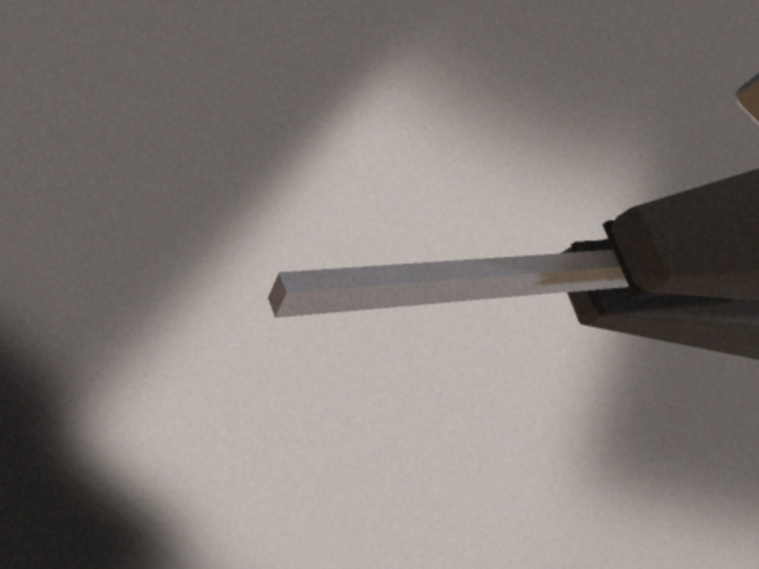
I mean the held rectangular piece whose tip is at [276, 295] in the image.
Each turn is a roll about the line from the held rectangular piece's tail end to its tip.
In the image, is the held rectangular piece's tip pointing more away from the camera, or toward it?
Toward
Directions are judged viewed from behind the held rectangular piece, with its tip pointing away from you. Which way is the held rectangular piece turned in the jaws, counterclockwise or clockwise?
Clockwise
